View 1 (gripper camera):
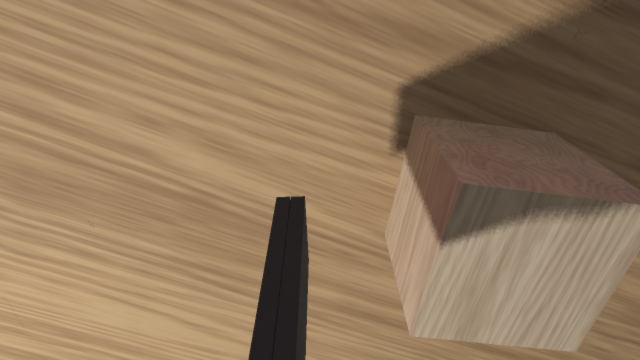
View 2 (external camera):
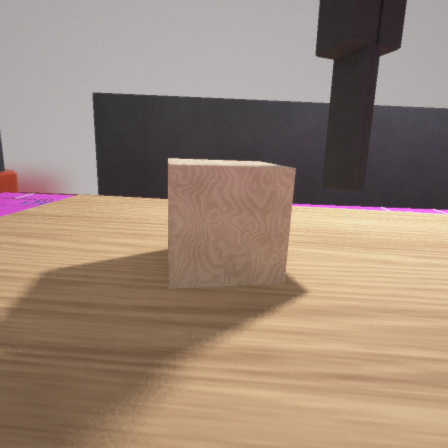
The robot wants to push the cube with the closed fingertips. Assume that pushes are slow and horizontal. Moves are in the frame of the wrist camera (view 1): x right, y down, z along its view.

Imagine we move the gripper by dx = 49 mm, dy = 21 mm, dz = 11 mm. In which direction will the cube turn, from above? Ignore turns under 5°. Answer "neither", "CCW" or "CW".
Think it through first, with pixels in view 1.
The push goes from (293, 227) to (442, 286).
In view 1, it goes mostly right.
The center of mass is at (489, 224). Projected to the push's height, it's at (507, 250).
The push's line passes below the center of mass.
Pushing right, below the center of mass, turns it counterclockwise.
Answer: CCW
